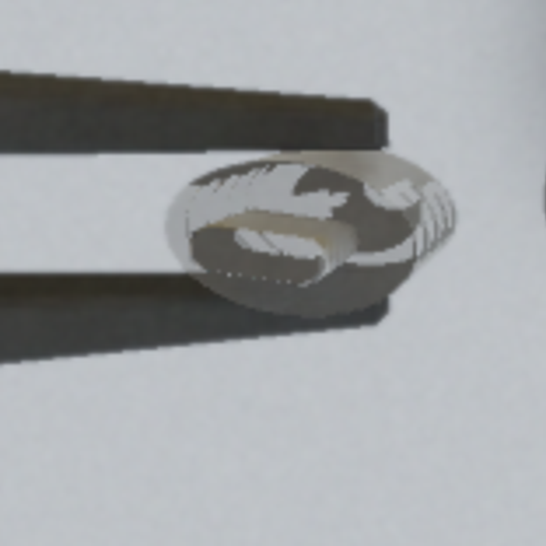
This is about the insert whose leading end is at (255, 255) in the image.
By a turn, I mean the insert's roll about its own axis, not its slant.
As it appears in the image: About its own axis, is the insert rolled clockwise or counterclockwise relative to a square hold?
Clockwise
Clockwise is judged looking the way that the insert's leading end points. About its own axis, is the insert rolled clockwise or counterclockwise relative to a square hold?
Counterclockwise
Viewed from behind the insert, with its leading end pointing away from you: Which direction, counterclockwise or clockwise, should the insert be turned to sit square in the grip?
Clockwise
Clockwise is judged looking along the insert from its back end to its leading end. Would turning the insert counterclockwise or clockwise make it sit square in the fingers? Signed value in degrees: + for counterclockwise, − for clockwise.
-7
